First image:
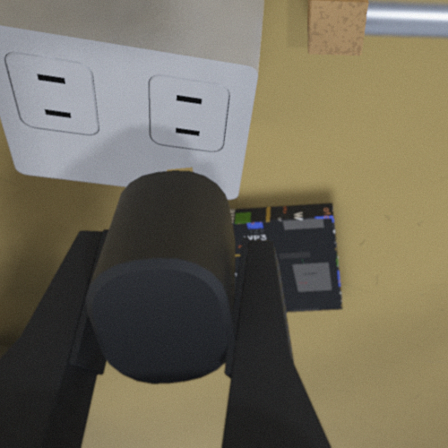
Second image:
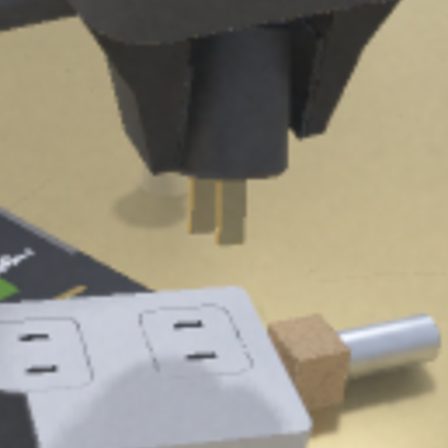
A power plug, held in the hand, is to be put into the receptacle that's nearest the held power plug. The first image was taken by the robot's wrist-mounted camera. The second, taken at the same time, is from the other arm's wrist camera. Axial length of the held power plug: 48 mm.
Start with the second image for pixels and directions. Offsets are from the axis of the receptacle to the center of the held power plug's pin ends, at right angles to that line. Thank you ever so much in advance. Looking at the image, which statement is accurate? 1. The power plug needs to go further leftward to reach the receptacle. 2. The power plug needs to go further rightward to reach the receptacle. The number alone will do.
1
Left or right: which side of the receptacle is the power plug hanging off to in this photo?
right
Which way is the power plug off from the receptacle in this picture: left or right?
right
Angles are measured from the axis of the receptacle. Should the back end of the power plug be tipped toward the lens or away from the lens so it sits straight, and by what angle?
Toward the lens, 18°
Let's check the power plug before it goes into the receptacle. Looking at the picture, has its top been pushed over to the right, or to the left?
Left
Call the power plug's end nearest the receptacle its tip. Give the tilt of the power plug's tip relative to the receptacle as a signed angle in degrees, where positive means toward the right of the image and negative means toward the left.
+3°
